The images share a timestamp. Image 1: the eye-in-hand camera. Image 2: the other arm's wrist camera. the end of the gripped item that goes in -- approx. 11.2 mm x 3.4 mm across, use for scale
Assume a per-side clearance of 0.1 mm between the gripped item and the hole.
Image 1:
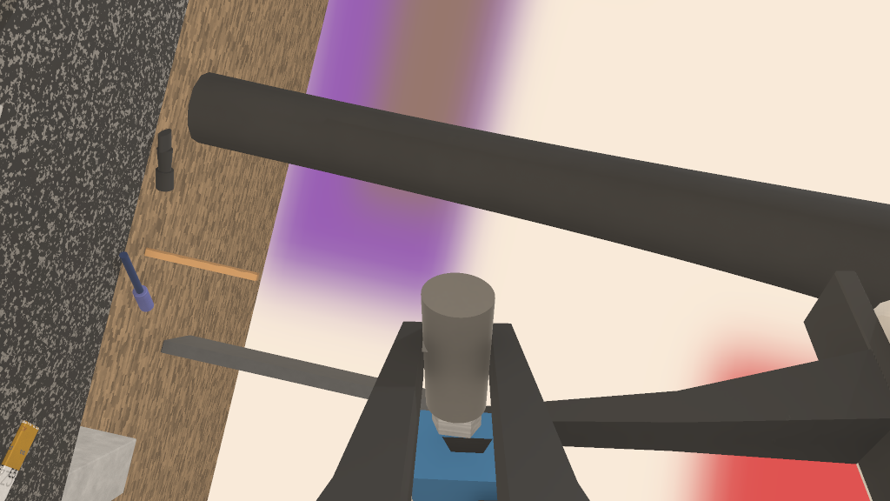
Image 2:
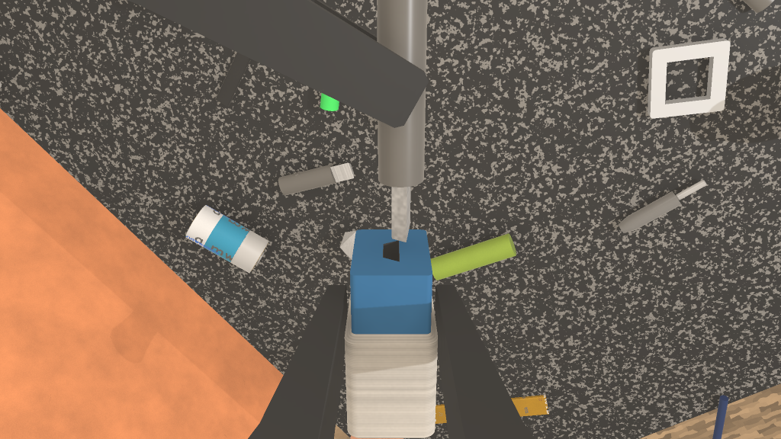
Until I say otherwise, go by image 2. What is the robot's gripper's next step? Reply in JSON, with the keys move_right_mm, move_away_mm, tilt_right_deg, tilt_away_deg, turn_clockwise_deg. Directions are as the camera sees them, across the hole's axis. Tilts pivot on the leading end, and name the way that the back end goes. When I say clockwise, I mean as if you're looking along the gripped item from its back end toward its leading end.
{"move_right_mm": -2.1, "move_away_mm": -2.9, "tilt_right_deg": 0, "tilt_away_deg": -1, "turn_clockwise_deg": -6}
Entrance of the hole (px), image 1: (467, 445)
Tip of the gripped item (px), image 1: (455, 429)
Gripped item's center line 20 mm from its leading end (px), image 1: (456, 384)
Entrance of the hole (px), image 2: (391, 250)
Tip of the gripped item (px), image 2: (400, 233)
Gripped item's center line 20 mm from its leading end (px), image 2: (401, 145)
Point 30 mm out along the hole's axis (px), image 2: (391, 114)
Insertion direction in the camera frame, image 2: [0.00, 0.93, 0.36]
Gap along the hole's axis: 2.9 mm
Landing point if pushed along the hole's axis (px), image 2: (400, 245)
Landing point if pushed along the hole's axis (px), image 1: (455, 435)
